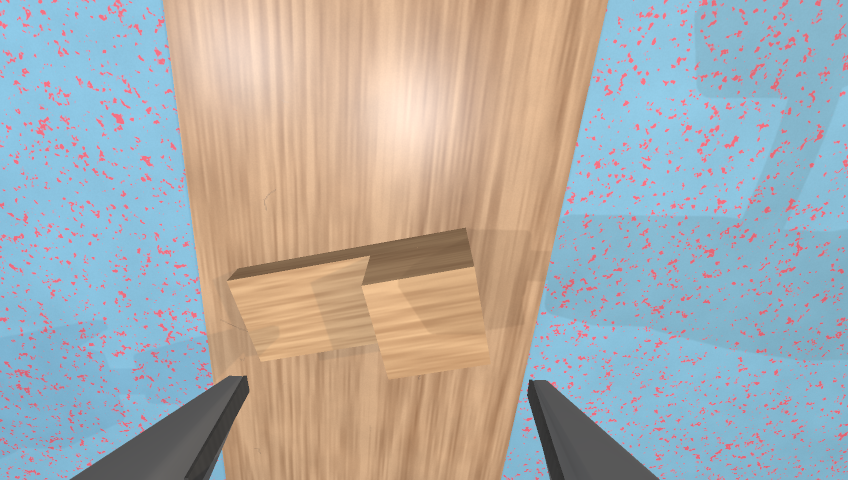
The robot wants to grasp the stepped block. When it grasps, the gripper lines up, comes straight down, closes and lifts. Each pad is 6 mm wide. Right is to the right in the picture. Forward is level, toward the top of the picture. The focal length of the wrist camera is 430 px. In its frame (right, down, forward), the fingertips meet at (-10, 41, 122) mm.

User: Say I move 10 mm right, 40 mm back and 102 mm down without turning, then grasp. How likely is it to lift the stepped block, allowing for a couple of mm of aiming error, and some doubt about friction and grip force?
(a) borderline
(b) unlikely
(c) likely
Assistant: c

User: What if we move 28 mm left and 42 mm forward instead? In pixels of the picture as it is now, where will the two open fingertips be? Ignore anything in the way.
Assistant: (108, 246) and (429, 250)

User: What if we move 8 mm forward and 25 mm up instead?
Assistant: (200, 430) and (555, 435)

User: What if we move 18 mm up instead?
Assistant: (221, 433) and (543, 437)

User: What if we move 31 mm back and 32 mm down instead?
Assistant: (294, 387) and (502, 390)

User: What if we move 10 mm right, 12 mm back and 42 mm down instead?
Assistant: (322, 332) and (528, 335)

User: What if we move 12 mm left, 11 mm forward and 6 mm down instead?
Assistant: (207, 340) and (484, 344)

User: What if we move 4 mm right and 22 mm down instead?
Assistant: (286, 337) and (526, 340)
